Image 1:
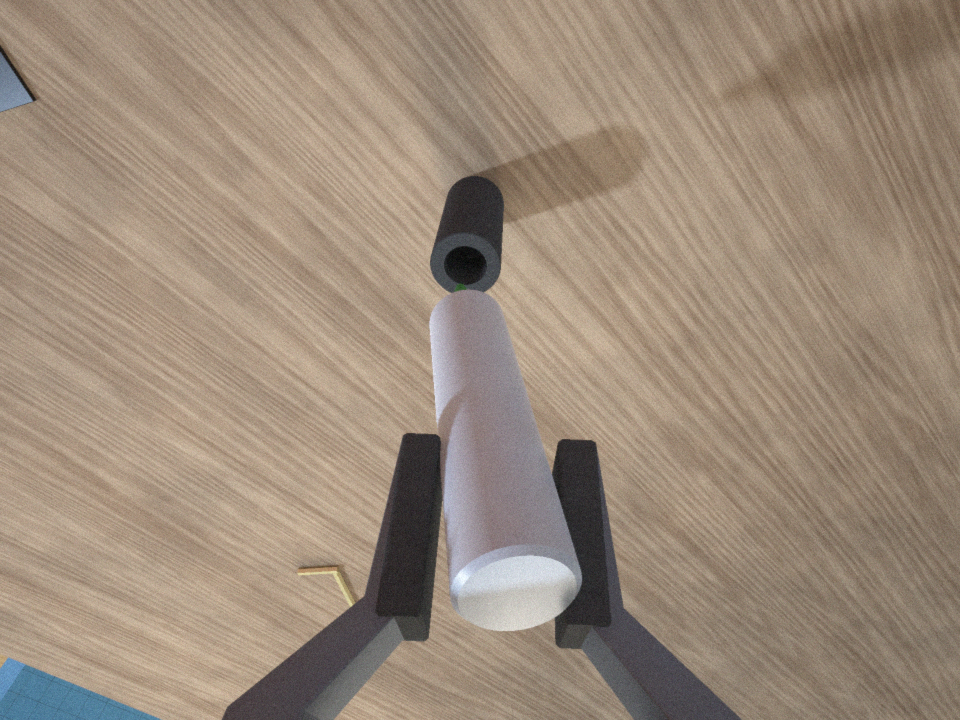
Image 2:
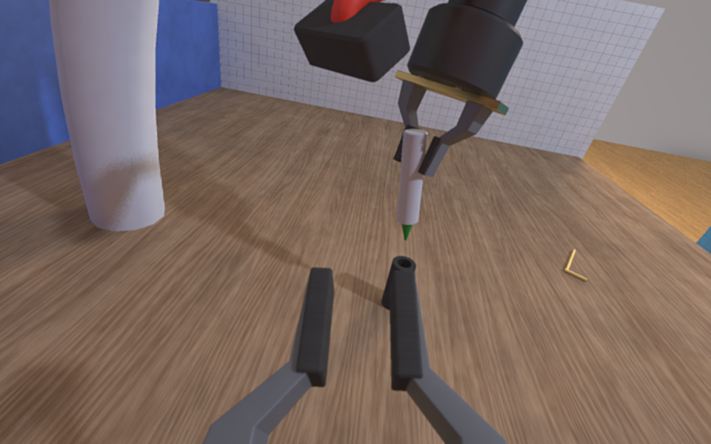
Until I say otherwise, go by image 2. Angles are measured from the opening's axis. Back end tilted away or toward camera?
away
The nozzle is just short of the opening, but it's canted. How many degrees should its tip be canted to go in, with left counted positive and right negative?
+10°
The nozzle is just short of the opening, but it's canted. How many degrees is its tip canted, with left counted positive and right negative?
-10°
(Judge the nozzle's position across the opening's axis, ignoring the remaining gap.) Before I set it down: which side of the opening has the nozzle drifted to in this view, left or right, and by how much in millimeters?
Left, 5.3 millimeters
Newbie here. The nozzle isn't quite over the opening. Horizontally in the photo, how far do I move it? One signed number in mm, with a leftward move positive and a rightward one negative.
-5.3 mm
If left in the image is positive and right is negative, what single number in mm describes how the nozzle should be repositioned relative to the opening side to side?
-5.3 mm
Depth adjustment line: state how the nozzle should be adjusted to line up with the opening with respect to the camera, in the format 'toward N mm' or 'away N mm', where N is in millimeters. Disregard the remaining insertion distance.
away 7.0 mm
